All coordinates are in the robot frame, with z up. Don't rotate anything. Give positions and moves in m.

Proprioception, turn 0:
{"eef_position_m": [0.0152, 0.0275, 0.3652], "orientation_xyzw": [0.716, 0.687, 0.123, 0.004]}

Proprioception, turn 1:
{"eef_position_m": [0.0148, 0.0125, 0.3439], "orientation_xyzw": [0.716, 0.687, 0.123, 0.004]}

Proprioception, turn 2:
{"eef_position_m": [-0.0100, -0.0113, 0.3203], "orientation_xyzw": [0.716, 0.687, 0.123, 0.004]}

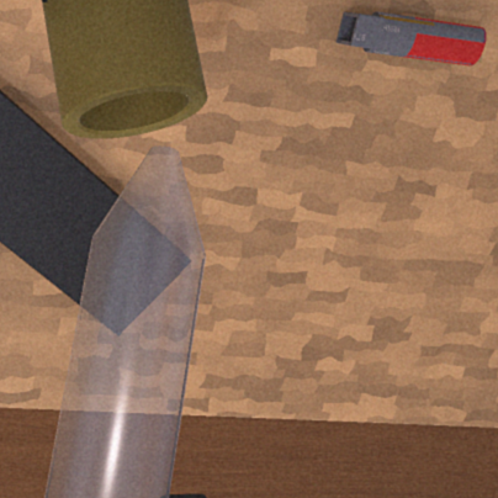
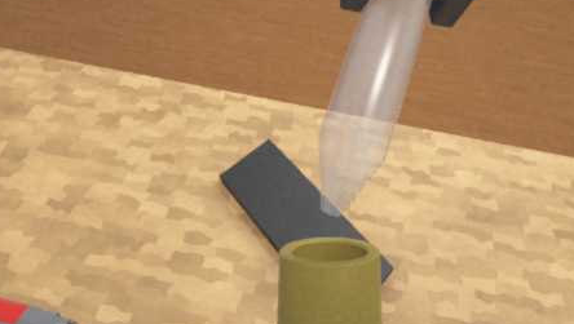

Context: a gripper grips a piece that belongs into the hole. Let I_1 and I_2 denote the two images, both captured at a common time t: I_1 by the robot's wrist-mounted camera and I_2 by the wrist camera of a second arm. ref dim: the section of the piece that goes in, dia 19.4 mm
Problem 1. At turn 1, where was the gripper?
[0.0148, 0.0125, 0.3439]
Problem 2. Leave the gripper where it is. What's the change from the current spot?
[0.0000, 0.0000, 0.0000]
